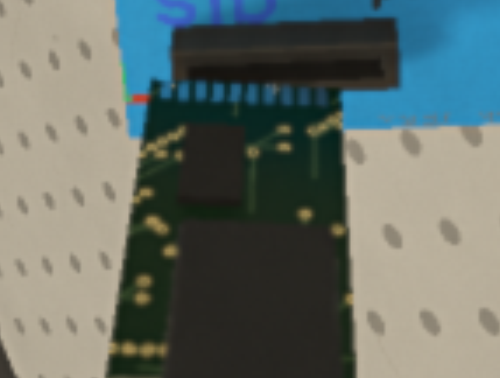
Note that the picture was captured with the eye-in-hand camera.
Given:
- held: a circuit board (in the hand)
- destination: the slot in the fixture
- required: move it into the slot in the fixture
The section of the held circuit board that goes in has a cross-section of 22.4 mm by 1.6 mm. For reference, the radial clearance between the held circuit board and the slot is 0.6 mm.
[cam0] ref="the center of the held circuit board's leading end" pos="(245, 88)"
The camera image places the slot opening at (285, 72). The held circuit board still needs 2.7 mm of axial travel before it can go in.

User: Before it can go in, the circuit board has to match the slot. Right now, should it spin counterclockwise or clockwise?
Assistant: counterclockwise

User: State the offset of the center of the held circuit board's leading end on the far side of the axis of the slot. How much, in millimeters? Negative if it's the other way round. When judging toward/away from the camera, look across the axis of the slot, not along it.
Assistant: 0.6
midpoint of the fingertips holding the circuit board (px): (252, 309)
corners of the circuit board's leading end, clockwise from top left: (151, 78), (340, 87), (340, 98), (150, 89)
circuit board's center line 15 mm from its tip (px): (241, 167)
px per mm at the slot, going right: 8.4
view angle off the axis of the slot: 33°
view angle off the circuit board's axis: 34°
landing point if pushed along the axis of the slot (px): (246, 75)
